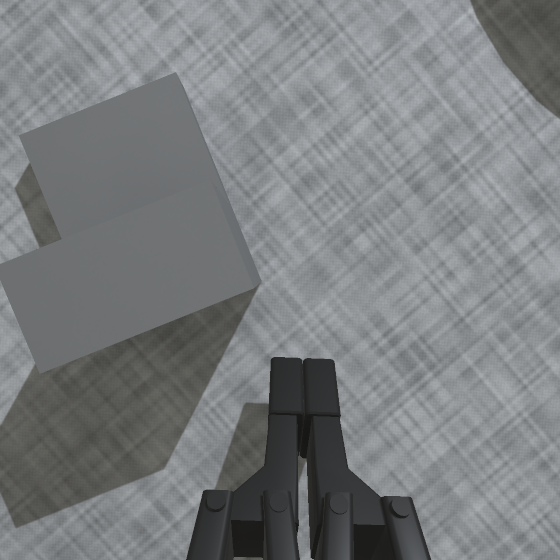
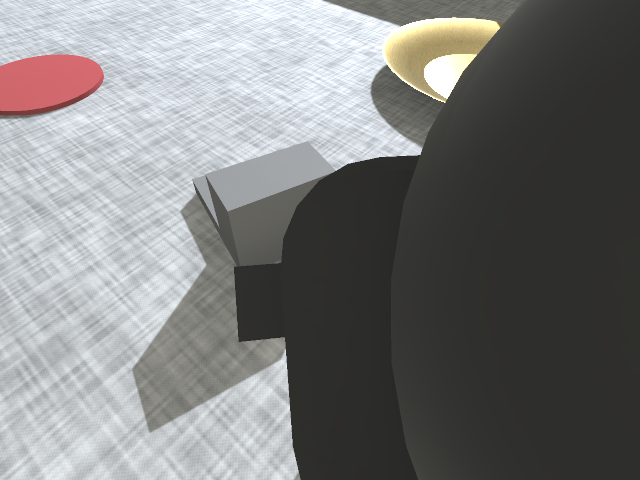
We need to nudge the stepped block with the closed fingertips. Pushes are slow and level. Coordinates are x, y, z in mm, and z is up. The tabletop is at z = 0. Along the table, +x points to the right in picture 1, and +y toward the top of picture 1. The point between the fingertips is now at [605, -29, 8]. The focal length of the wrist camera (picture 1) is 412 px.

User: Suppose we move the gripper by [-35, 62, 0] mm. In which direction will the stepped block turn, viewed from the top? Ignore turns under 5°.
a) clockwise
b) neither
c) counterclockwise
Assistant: c

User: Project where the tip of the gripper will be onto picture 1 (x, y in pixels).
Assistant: [200, 205]
